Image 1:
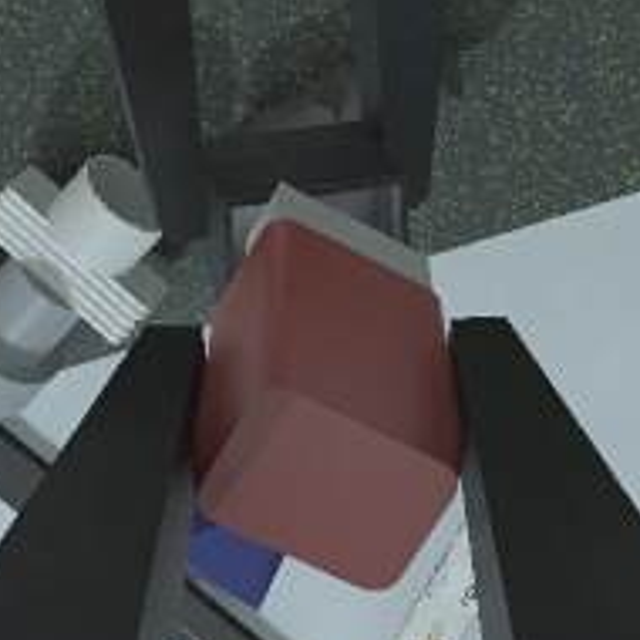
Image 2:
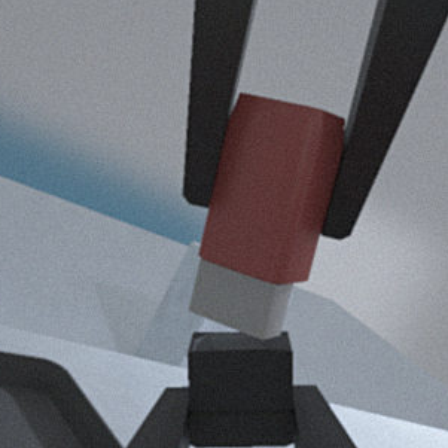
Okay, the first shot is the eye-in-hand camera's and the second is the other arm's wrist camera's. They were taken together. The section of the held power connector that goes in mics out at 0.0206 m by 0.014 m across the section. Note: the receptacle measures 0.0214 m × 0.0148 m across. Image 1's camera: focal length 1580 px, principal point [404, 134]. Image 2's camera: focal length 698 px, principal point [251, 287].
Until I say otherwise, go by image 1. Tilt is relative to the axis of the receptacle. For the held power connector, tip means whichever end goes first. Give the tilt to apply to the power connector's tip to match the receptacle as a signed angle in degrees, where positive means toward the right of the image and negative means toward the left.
-14.2°

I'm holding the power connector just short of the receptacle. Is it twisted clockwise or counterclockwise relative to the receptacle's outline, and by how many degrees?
Clockwise, 31.4 degrees.

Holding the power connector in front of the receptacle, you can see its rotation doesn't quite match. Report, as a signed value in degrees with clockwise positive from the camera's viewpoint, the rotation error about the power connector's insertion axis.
+31.4 degrees

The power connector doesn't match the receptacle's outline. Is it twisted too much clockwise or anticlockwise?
clockwise
